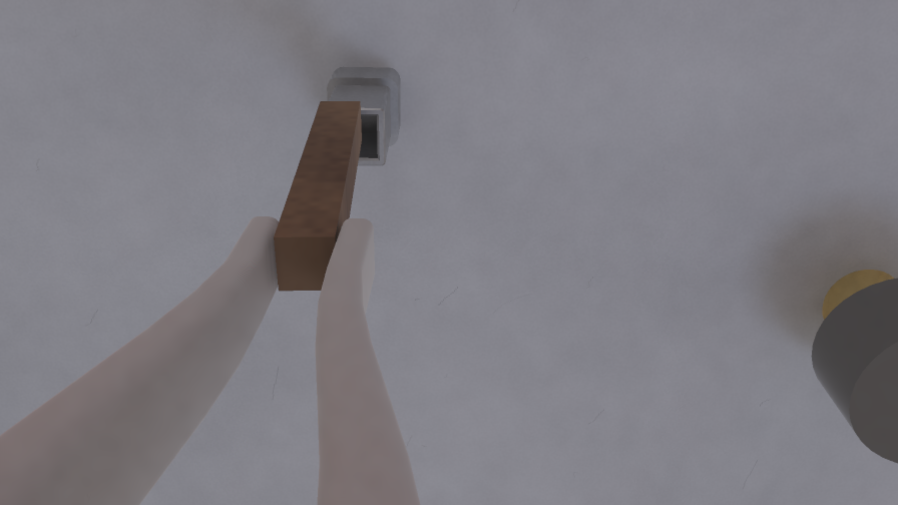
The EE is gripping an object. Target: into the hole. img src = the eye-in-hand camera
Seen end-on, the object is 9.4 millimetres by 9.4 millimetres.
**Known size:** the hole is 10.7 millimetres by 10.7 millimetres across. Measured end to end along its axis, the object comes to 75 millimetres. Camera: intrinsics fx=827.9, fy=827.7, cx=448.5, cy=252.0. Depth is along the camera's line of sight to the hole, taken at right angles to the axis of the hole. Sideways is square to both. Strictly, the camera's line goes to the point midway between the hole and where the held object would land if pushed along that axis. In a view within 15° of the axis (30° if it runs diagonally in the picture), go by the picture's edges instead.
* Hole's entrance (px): (354, 137)
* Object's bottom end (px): (341, 120)
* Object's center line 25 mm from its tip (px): (332, 156)
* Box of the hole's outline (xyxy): [331, 115, 377, 158]
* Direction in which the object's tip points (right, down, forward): [-0.04, -0.44, 0.90]
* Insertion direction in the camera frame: [0.00, -0.44, 0.90]
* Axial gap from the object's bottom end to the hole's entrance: 2.4 mm
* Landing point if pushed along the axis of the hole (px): (342, 117)
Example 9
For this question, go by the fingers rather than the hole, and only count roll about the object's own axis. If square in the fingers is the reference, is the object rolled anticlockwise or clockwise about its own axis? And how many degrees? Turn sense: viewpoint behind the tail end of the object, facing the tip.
0°
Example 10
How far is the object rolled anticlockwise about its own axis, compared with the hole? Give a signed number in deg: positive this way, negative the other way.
0
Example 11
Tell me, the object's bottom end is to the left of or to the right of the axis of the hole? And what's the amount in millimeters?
4.4 mm left
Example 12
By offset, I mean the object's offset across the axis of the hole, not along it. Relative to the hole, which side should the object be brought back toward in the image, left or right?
Right
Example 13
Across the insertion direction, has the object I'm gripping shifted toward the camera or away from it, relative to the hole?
It has shifted toward the camera.
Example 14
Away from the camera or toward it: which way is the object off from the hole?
toward
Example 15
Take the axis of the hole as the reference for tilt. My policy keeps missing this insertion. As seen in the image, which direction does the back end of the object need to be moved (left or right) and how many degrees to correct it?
Left, 2 degrees
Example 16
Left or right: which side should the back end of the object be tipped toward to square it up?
Left
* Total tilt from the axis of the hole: 2°
